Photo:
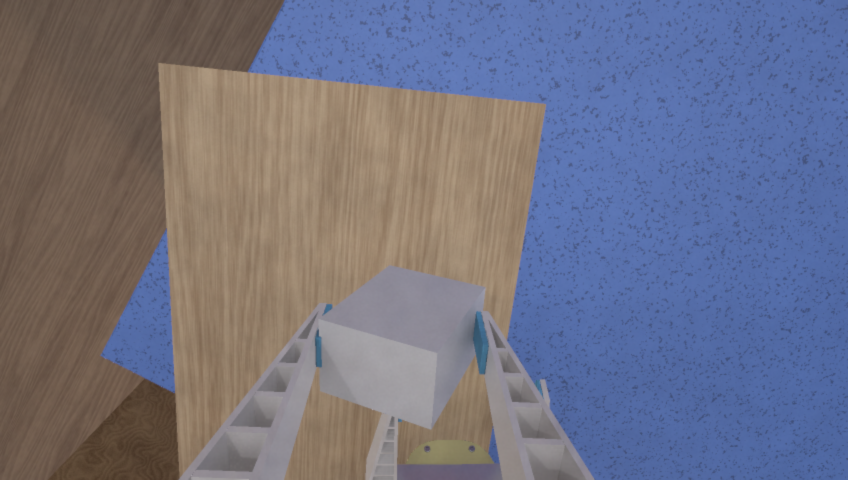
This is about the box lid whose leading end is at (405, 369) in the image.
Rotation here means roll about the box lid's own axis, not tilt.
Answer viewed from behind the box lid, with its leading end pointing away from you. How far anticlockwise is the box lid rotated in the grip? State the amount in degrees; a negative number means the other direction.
-24

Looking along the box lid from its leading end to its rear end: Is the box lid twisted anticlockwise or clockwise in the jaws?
Anticlockwise

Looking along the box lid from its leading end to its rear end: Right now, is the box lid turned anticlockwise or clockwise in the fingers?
Anticlockwise

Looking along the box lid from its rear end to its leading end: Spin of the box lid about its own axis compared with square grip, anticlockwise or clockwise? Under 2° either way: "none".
Clockwise

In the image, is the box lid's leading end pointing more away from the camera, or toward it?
Away
